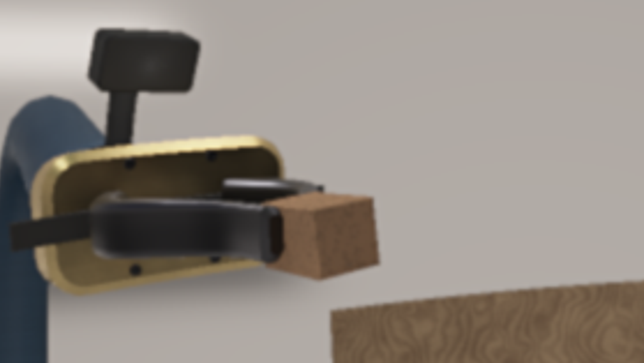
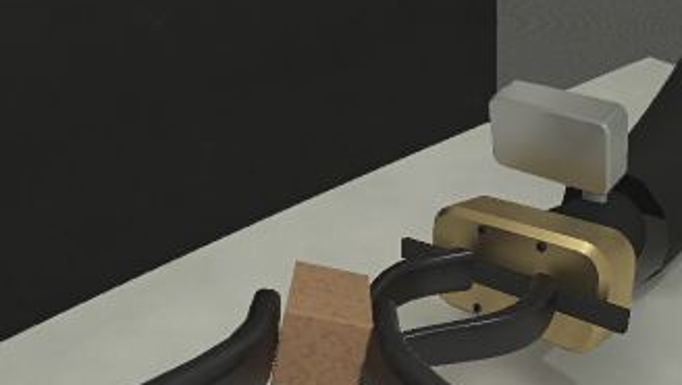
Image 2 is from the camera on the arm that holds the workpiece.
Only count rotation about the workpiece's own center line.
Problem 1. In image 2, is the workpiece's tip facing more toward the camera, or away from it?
away
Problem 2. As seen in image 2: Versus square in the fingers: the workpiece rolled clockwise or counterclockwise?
clockwise
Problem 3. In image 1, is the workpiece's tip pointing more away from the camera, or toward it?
toward
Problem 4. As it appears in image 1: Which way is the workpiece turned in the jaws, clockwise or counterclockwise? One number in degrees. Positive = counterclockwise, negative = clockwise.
7
